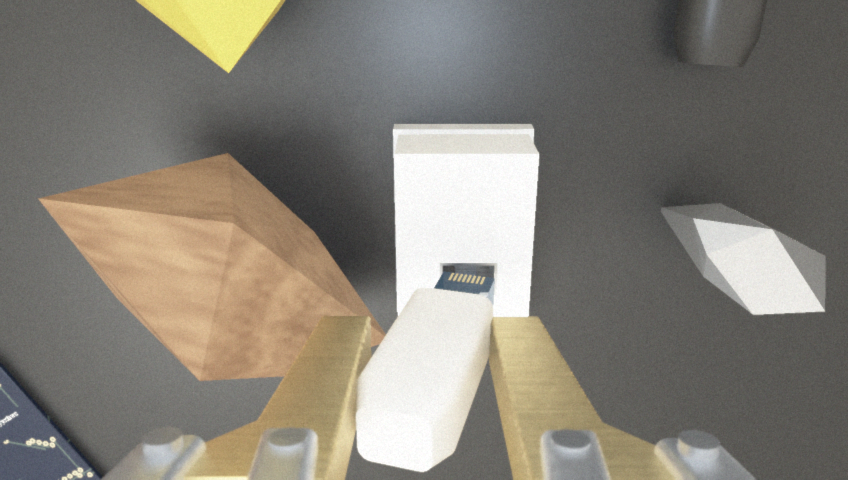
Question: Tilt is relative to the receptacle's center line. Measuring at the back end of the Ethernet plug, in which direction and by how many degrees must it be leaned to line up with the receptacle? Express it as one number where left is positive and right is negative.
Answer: -16°
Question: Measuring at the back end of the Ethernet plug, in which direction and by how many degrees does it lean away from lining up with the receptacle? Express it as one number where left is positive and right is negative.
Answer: +16°
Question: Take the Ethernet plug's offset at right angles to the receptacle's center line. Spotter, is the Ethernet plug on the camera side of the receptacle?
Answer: Yes
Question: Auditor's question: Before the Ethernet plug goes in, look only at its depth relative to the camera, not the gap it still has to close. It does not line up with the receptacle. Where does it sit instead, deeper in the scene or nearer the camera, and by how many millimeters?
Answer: Nearer the camera, 1.6 mm
